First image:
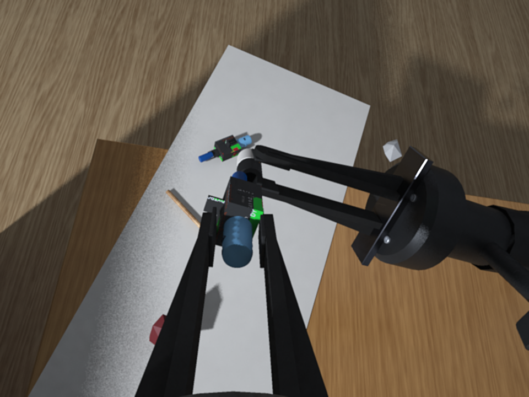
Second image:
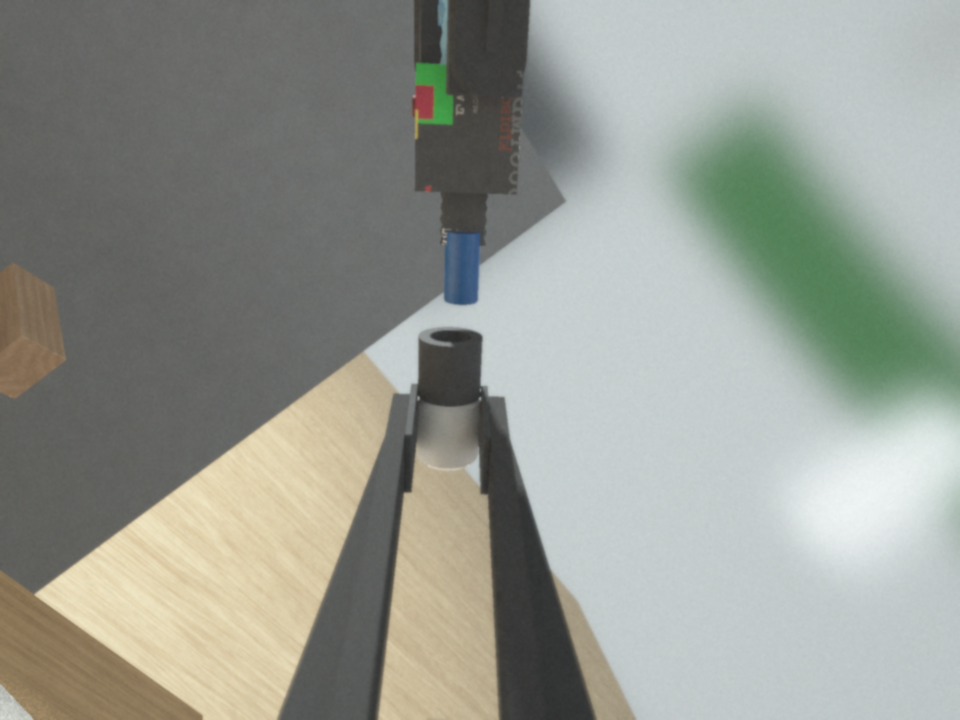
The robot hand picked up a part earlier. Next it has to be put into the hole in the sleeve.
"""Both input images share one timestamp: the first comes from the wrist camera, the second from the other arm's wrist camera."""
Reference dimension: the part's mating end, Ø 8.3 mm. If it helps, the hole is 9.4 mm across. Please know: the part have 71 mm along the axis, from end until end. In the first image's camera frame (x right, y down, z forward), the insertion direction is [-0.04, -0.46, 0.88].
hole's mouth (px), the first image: [249, 180]
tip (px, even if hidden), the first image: [239, 177]
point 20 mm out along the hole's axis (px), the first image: [250, 196]
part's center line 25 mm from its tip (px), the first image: [238, 199]
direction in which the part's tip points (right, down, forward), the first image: [-0.04, -0.46, 0.88]
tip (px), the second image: [460, 301]
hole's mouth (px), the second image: [450, 336]
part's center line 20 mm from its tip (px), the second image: [463, 216]
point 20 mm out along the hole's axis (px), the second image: [453, 250]
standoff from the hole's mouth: 6.6 mm
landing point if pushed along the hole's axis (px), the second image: [460, 327]
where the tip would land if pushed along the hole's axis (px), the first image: [239, 172]

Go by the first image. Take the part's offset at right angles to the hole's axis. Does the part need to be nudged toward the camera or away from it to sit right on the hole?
Away from it

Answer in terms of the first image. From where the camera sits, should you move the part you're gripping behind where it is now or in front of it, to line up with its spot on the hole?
Behind

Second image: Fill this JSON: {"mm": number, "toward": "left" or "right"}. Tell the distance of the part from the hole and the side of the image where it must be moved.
{"mm": 2.2, "toward": "left"}

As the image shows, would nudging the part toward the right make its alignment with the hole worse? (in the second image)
Yes
